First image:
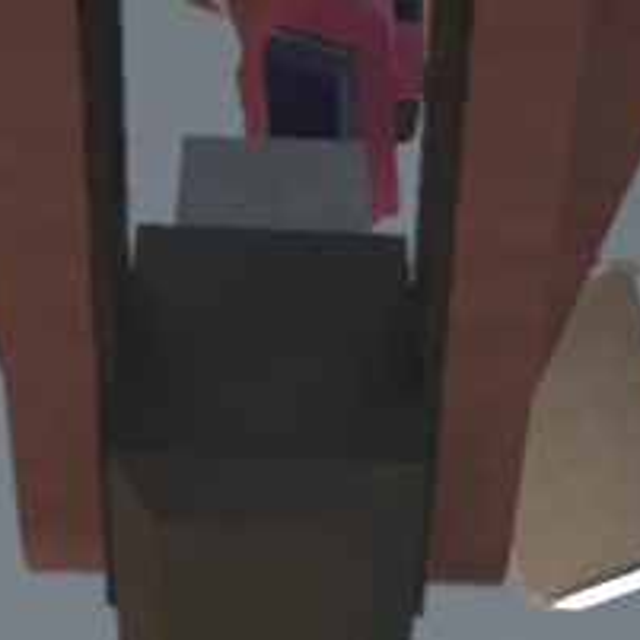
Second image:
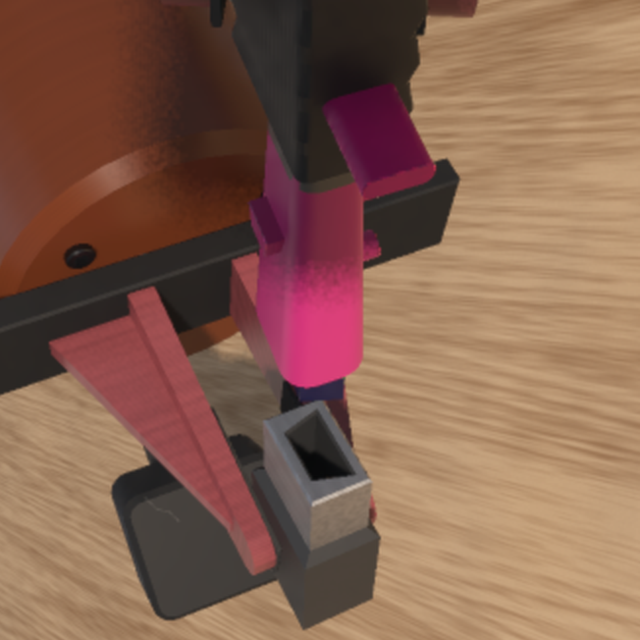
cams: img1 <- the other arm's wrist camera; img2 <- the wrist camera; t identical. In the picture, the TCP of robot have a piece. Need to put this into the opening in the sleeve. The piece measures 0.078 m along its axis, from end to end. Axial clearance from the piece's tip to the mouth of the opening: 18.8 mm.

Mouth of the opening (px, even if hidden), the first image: (271, 288)
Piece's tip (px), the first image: (304, 153)
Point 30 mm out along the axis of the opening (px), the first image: (275, 77)
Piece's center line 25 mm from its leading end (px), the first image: (333, 87)
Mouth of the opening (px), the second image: (317, 448)
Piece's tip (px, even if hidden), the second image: (307, 371)
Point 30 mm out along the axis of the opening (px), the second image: (322, 306)
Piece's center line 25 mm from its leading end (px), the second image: (311, 270)
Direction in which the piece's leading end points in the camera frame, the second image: [-0.07, 0.43, 0.90]
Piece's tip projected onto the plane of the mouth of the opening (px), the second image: (305, 455)
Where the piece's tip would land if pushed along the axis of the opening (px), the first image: (305, 294)
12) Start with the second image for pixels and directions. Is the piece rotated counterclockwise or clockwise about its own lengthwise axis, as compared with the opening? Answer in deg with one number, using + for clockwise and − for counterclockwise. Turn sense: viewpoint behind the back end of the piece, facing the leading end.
5
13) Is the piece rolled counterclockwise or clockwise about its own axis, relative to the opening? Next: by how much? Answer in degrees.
5° clockwise
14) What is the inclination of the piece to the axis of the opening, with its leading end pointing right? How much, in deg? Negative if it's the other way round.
0
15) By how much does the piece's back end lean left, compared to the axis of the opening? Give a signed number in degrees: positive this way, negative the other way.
0
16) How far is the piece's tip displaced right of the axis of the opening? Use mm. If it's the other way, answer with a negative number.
-1.5
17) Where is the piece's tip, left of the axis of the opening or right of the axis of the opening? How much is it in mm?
1.5 mm left
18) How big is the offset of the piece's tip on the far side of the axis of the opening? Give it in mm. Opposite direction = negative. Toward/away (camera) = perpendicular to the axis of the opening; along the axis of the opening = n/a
-1.1
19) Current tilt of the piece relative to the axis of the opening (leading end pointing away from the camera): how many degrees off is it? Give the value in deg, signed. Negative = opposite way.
13
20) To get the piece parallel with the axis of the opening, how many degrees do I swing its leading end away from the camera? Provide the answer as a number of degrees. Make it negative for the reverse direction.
-13
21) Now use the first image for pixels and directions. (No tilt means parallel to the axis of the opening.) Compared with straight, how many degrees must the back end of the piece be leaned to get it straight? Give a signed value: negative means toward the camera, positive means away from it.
-12°
